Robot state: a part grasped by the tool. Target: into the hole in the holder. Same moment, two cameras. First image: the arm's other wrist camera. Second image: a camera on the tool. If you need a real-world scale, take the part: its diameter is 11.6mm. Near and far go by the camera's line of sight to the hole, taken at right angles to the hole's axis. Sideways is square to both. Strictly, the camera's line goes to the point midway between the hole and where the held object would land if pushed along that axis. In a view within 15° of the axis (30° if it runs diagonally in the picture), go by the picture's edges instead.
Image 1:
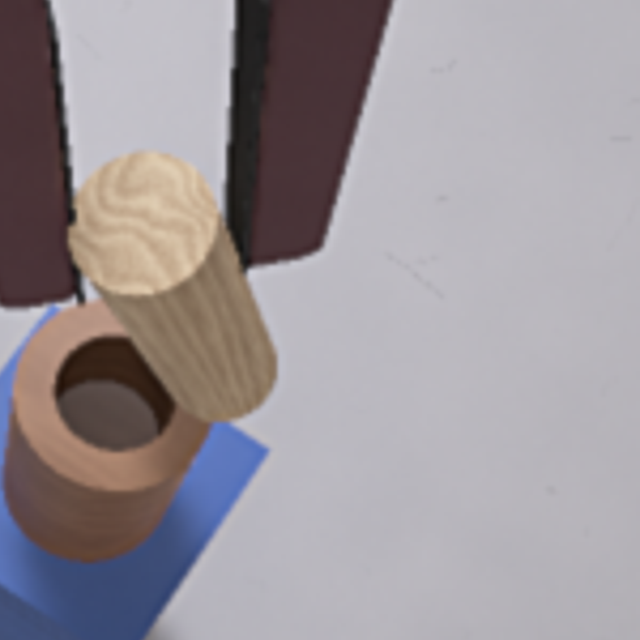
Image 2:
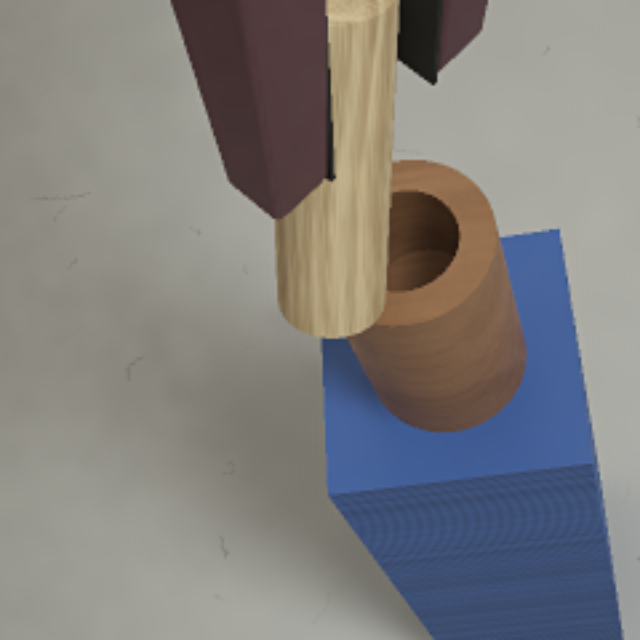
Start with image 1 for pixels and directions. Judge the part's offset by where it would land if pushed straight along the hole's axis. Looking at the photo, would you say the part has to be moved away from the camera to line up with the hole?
No
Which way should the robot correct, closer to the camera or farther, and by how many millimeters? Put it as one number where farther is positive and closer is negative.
-6 mm
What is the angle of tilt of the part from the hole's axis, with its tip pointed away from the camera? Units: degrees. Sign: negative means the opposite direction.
+11
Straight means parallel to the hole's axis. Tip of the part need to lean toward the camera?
Yes
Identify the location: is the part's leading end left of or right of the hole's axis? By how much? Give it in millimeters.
9 mm right
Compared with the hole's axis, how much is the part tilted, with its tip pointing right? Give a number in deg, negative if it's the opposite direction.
+16
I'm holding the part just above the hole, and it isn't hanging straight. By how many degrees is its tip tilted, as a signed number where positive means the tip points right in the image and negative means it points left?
16°
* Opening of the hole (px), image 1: [115, 392]
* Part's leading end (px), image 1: [221, 367]
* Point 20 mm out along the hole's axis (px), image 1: [140, 318]
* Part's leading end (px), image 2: [331, 296]
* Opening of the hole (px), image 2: [402, 240]
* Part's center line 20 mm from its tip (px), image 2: [331, 158]
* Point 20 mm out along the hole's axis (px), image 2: [365, 143]
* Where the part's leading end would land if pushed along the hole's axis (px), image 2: [338, 309]
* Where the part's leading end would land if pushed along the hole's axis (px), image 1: [215, 378]
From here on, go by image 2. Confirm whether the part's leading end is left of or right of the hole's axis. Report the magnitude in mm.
10 mm left
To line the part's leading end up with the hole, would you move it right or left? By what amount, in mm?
10 mm right
